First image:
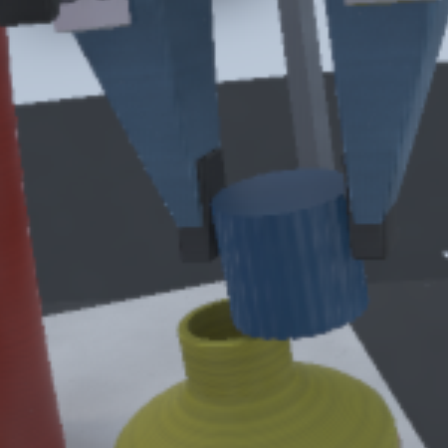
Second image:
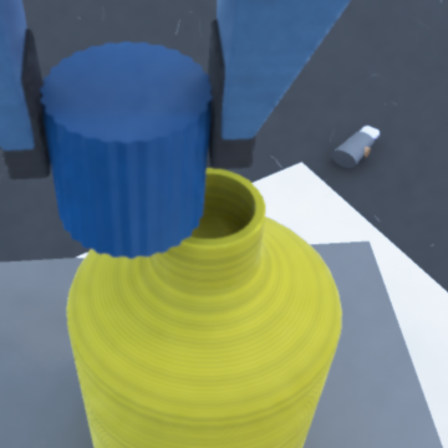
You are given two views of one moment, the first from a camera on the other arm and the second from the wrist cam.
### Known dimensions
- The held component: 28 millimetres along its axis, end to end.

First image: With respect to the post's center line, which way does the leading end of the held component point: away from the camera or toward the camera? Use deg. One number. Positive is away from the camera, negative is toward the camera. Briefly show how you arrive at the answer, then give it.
If it were straight, the held component would be seen about 65° from end-on
It's seen about 66° from end-on
Its upper end leans 66 - 65 = 1° away from the camera, so its leading end points toward the camera
Answer: -1

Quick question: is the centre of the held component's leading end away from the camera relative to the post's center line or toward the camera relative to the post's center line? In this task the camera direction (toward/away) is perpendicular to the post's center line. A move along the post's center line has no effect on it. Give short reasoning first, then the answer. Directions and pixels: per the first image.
The first image: leading end at (300, 309), post at (231, 319)
The second image: leading end at (131, 205), post at (207, 204)
Let g be the gap along the axis, d the offset away from the first image's camera, and s the offset to the right in the first image
s ≈ 15.5 mm
In the first image it looks -0.4 mm out along the axis: 0.91 g + 0.42 d - 0.01 s = -0.4
In the second image it looks -0.7 mm out along the axis: 0.74 g - 0.6 d - 0.32 s = -0.7
Solving: g = 1.9 mm, d = -4.7 mm
Answer: Toward
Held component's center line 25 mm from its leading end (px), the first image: (283, 202)
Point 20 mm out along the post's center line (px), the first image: (217, 236)
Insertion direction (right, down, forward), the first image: [0.12, 0.92, 0.37]
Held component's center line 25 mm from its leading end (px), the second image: (126, 100)
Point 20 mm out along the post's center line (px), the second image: (211, 124)
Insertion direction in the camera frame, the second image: [0.03, 0.61, 0.79]
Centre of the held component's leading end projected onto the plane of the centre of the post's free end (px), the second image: (131, 212)
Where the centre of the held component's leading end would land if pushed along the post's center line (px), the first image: (301, 317)
